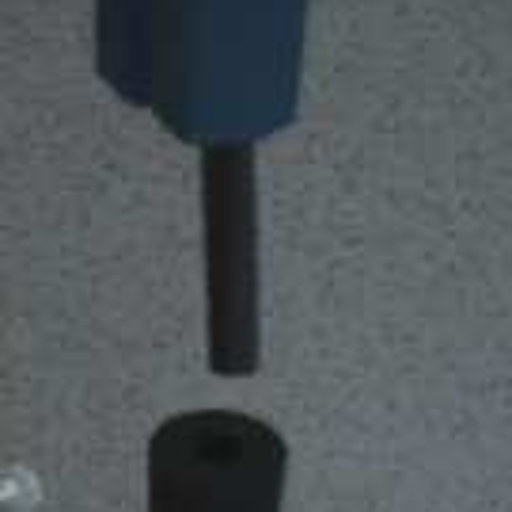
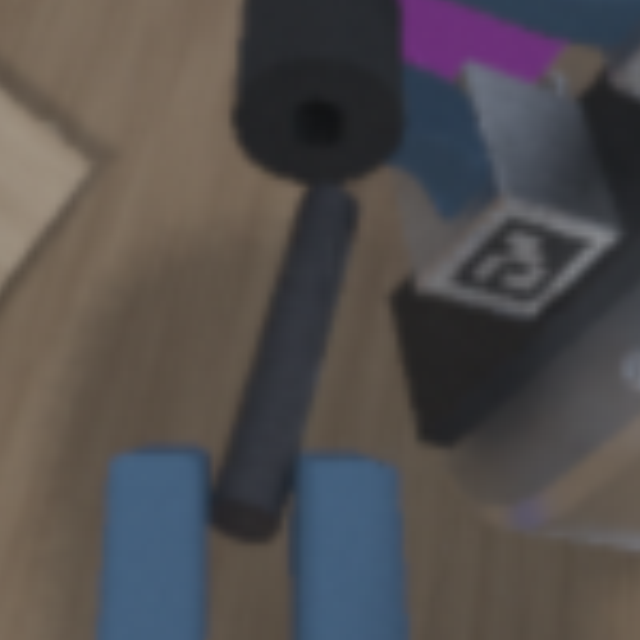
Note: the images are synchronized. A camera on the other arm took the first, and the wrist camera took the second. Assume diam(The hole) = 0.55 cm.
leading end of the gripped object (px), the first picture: x=234, y=366
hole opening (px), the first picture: x=217, y=448
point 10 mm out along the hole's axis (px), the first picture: x=222, y=367
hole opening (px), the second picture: x=318, y=124
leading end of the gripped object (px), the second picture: x=329, y=207
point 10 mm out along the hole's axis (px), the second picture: x=315, y=207
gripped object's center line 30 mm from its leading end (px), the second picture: x=244, y=513
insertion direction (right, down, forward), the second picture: [0.08, -0.79, 0.61]
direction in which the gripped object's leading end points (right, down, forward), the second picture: [0.25, -0.76, 0.60]
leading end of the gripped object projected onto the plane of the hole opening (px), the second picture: x=331, y=119
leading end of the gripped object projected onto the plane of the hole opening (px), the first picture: x=228, y=452
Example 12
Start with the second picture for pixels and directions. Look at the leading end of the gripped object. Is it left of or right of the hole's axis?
right
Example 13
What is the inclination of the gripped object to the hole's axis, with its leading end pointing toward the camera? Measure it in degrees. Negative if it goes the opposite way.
-0.8
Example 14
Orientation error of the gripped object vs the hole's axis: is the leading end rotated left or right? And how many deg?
right, 9.7°
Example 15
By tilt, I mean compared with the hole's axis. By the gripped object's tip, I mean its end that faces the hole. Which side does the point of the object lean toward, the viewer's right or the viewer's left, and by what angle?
The viewer's right, 9.7°
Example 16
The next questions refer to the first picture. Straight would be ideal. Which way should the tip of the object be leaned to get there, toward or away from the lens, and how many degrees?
Away from the lens, 8.5°
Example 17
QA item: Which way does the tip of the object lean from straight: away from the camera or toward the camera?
The tip leans 8.5° toward the camera.
